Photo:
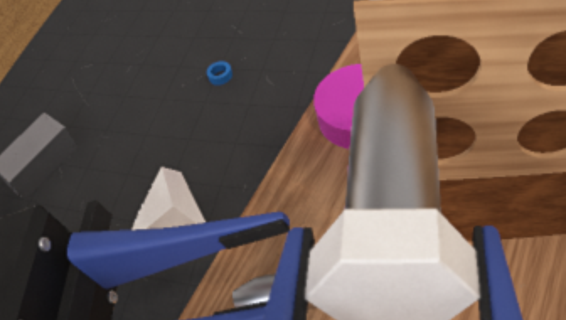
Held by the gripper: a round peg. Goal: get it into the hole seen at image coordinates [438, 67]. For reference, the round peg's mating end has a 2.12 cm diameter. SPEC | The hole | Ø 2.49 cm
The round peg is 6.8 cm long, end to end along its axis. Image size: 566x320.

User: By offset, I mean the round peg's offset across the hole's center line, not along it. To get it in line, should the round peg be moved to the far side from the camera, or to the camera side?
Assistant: To the far side from the camera, 1.9 mm.
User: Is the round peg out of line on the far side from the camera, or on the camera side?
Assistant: On the camera side, 1.9 mm.
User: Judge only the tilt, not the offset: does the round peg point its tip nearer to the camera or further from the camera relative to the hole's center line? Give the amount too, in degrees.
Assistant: Further, 5 deg
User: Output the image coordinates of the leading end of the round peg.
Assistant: [394, 80]
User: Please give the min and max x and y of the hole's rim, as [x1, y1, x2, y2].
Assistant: [395, 35, 481, 97]
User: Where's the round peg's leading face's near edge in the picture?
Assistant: [393, 64]
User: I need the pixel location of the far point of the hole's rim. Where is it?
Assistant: [438, 97]
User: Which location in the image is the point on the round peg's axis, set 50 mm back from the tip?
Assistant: [392, 228]
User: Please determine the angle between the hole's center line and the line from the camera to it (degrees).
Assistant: 44 deg
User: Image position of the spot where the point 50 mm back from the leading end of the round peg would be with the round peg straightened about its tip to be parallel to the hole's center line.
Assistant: [394, 239]
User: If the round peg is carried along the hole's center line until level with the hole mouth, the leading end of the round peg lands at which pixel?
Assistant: [394, 65]
